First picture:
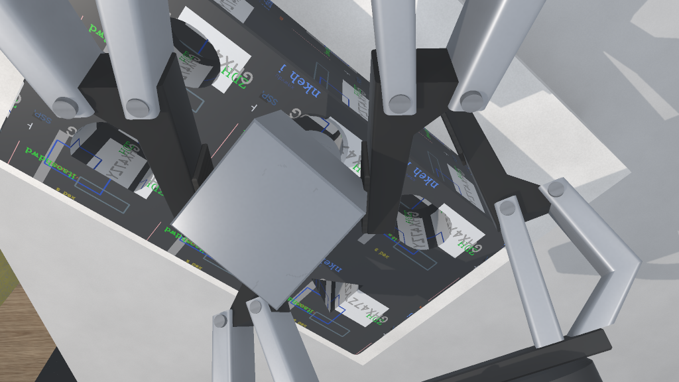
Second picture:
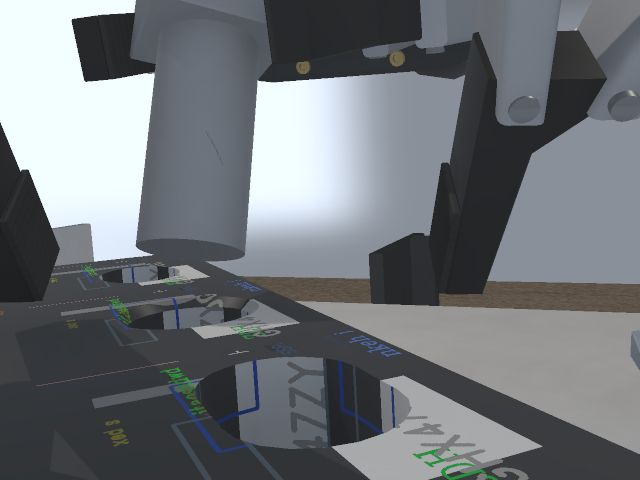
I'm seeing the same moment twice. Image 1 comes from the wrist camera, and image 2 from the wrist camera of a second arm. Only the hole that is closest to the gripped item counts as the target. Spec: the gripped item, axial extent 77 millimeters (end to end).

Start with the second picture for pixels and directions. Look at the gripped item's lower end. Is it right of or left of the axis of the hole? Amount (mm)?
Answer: right, 1.5 mm

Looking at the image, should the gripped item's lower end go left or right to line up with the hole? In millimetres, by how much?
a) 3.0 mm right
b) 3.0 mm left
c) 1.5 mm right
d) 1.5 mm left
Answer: d

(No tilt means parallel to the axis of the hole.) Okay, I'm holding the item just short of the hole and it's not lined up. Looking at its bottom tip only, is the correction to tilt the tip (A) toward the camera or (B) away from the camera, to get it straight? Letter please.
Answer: B

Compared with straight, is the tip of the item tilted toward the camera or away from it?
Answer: The tip is tilted 18° toward the camera.

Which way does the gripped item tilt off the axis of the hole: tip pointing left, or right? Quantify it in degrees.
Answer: left, 10 deg

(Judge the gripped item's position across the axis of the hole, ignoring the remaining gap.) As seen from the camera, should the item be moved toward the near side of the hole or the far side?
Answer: near

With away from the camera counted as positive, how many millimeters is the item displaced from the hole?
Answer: 0.6 mm

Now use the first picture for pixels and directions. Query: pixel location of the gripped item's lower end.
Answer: (311, 160)

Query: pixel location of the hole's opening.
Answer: (311, 147)

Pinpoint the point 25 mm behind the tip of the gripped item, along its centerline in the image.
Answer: (301, 173)

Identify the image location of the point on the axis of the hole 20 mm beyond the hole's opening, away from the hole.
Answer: (307, 173)

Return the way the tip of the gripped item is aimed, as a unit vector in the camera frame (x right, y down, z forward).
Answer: [0.07, -0.23, 0.97]

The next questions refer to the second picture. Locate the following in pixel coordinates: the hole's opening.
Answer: (188, 311)

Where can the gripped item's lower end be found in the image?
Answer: (191, 250)

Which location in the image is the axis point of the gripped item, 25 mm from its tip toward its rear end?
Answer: (201, 138)

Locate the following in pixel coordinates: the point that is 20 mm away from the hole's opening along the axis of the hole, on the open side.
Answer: (181, 216)

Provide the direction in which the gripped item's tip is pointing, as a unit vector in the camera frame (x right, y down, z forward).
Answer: [-0.05, 0.97, -0.23]

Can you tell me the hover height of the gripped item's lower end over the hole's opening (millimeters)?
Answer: 12.7 mm

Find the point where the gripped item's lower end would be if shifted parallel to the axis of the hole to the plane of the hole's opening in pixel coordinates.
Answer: (195, 310)

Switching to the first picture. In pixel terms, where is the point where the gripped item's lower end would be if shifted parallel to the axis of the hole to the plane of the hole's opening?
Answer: (313, 144)
